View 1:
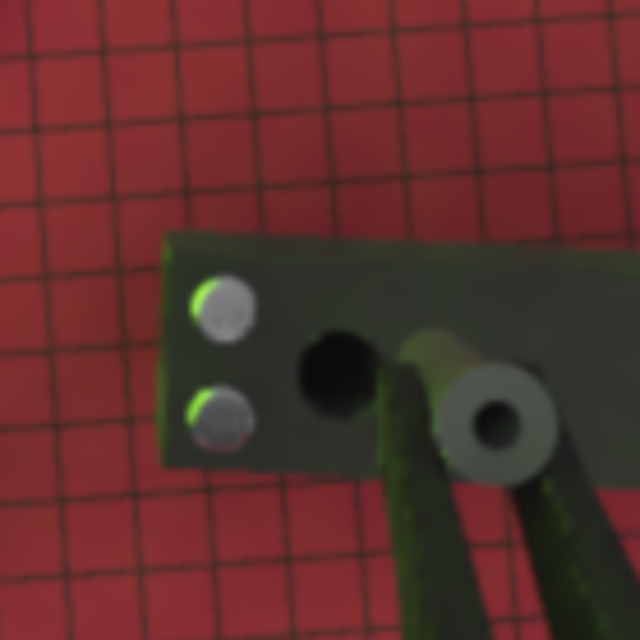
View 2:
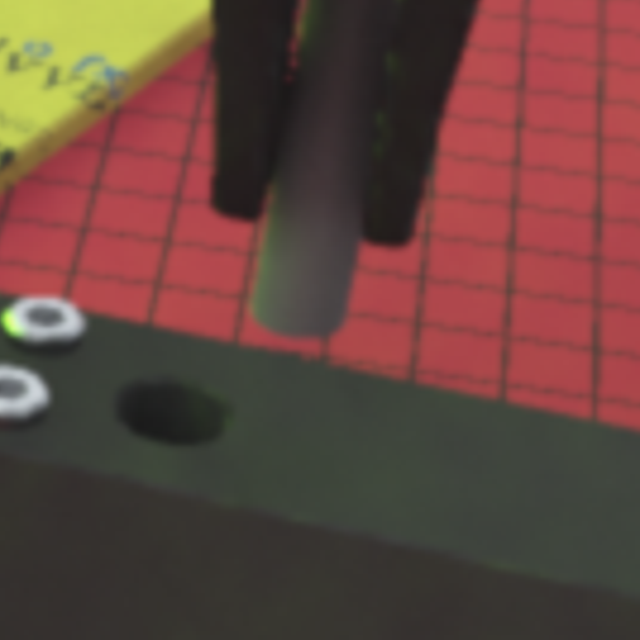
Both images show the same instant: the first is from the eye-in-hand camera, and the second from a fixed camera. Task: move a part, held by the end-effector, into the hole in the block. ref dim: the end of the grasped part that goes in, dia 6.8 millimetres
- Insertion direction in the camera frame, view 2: [-0.02, 0.76, 0.64]
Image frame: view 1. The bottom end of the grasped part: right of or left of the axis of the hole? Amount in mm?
7.5 mm right
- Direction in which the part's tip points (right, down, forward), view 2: [-0.02, 0.76, 0.64]
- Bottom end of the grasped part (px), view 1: (434, 366)
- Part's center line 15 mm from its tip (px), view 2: (332, 131)
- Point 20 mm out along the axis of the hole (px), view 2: (210, 175)
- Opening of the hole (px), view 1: (341, 374)
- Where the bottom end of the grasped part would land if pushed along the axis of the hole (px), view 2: (279, 413)
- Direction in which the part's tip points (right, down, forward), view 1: [0.00, 0.07, 1.00]
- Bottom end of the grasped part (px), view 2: (297, 313)
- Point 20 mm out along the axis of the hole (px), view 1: (369, 412)
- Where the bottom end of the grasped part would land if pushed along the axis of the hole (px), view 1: (419, 351)
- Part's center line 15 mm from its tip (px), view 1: (464, 394)
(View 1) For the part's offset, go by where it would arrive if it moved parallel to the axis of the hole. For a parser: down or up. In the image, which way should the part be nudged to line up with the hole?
down
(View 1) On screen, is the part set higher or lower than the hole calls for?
higher
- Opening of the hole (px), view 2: (173, 409)
